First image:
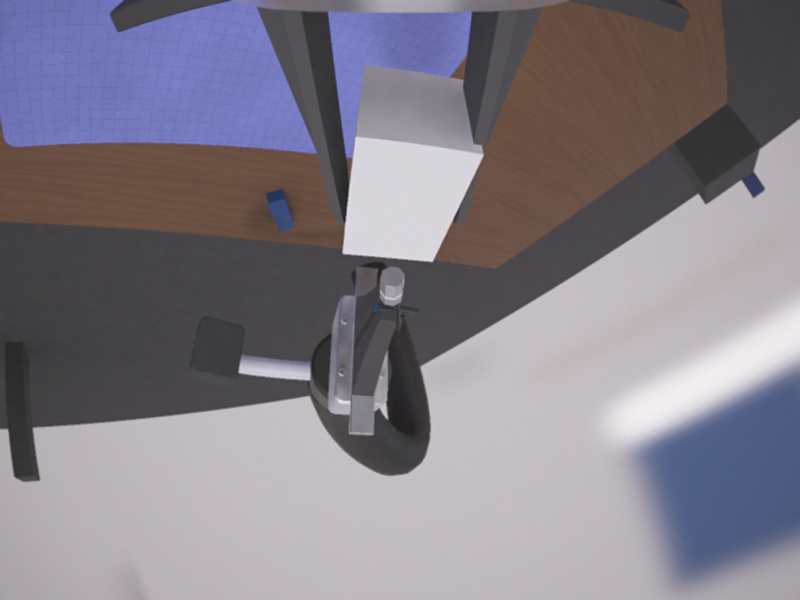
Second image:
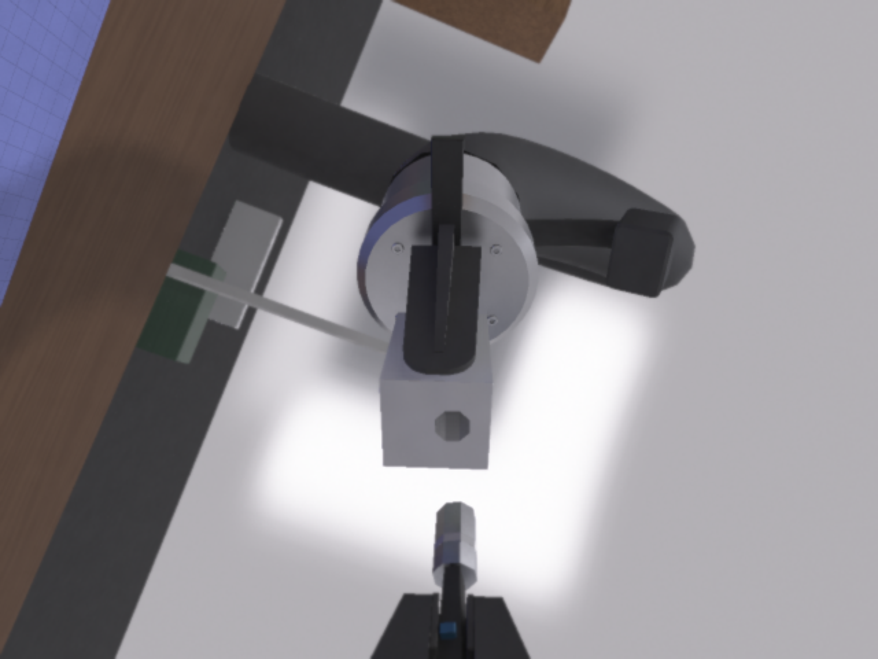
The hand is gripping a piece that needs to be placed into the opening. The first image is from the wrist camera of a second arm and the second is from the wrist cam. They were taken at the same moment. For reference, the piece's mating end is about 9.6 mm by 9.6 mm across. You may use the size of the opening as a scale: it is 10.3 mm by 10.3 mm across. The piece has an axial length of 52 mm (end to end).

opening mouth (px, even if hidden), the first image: (388, 230)
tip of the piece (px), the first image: (392, 276)
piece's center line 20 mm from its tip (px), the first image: (390, 297)
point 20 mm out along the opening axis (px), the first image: (380, 259)
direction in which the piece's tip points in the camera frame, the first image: [0.06, -0.43, -0.90]
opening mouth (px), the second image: (452, 426)
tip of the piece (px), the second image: (456, 514)
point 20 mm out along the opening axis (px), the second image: (450, 468)
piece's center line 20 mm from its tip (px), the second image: (454, 584)
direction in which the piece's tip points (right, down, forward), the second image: [0.04, -0.51, 0.86]
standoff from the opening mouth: 30 mm
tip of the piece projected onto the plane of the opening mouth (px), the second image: (457, 444)
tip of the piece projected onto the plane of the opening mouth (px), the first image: (406, 235)

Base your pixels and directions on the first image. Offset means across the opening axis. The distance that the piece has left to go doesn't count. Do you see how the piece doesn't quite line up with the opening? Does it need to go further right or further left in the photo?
It needs to go further left.

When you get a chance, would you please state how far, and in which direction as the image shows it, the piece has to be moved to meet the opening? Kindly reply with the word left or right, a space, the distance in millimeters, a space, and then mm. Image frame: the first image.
left 7 mm

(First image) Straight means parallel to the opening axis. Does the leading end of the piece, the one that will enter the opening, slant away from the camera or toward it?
toward

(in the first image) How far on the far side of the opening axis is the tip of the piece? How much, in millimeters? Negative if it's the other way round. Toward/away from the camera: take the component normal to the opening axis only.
0

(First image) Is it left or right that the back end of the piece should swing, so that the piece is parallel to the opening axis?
left

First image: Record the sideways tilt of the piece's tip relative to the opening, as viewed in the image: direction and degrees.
Left, 7°

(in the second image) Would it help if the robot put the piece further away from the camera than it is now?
No

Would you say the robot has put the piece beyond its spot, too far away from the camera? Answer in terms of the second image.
Yes
